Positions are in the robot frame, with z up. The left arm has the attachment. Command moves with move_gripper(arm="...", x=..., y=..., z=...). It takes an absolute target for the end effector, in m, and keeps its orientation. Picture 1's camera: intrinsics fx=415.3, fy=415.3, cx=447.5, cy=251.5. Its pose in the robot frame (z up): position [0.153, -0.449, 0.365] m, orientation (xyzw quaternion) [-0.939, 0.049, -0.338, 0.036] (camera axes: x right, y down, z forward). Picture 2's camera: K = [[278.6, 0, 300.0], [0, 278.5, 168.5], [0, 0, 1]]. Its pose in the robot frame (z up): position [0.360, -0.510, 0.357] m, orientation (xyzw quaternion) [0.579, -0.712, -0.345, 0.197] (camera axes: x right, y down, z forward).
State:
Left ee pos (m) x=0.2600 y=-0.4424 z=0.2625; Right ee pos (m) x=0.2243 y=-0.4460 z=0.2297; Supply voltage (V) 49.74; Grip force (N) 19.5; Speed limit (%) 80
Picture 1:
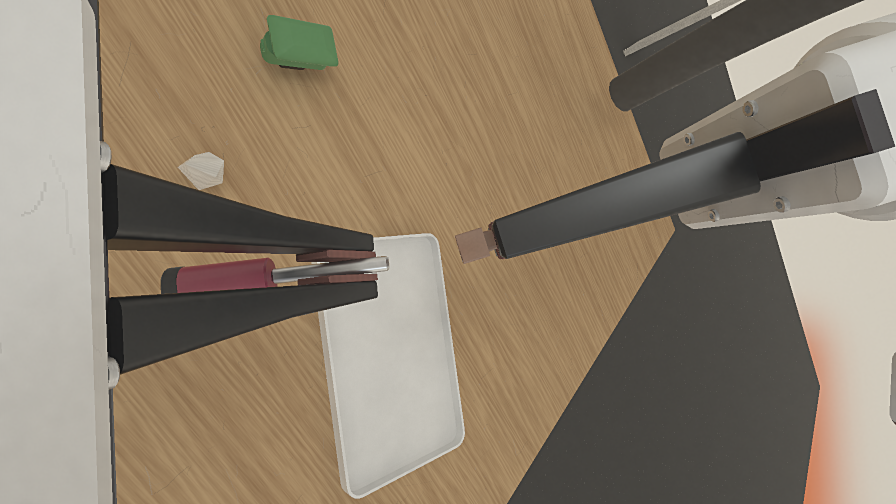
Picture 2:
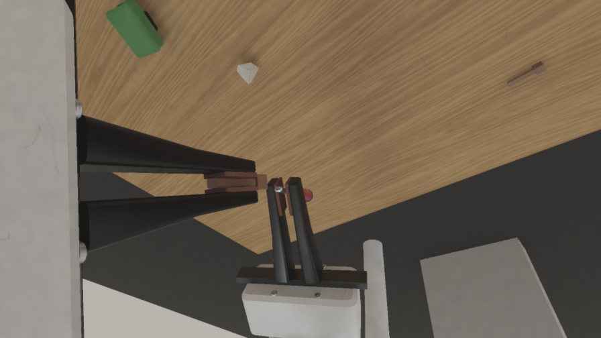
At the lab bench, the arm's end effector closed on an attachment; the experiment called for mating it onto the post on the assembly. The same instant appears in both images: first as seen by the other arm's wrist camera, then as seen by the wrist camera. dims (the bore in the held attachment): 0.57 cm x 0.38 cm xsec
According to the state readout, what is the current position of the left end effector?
x=0.2600 y=-0.4424 z=0.2625

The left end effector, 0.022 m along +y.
move_gripper(arm="left", x=0.2600, y=-0.4204, z=0.2625)
